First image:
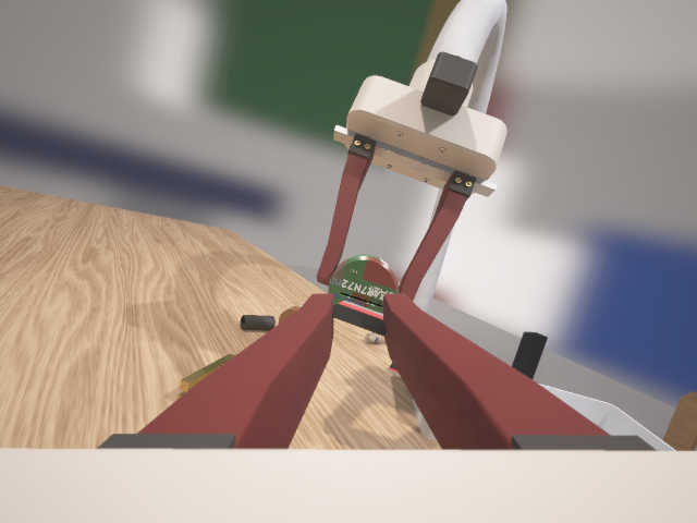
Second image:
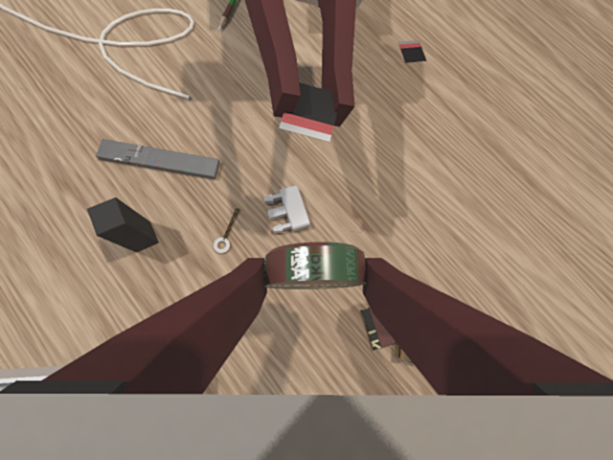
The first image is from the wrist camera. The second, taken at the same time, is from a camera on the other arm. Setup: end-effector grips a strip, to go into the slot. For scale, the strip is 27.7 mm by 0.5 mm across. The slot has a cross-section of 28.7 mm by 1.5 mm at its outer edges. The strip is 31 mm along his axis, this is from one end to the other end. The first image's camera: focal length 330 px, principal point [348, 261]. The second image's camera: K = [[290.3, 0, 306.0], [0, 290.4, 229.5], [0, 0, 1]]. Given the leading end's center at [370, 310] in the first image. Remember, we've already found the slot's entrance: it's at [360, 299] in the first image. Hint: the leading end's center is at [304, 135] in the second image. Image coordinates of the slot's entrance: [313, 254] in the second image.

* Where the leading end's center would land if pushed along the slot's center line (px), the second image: [307, 250]
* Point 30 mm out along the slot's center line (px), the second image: [311, 199]
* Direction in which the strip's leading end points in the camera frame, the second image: [-0.24, 0.93, -0.27]
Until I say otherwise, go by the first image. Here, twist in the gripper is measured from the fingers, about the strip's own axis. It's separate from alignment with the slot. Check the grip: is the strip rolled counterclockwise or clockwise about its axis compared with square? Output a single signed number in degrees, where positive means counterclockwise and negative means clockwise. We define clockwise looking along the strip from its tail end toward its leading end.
-16
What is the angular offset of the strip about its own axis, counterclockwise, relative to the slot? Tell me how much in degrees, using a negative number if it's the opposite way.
+2
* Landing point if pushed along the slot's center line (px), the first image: [371, 286]
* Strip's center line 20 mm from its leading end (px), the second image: [313, 104]
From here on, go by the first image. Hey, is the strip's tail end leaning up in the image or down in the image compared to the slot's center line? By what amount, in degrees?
5° up
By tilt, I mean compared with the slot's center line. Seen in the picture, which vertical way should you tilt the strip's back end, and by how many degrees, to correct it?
Down, 5°
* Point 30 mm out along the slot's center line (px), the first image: [359, 311]
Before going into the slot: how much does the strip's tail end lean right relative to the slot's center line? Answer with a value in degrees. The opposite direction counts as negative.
-15
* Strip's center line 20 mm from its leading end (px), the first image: [358, 317]
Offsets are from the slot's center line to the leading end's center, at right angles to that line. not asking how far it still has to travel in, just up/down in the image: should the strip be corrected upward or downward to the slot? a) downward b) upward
a
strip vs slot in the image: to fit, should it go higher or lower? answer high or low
low
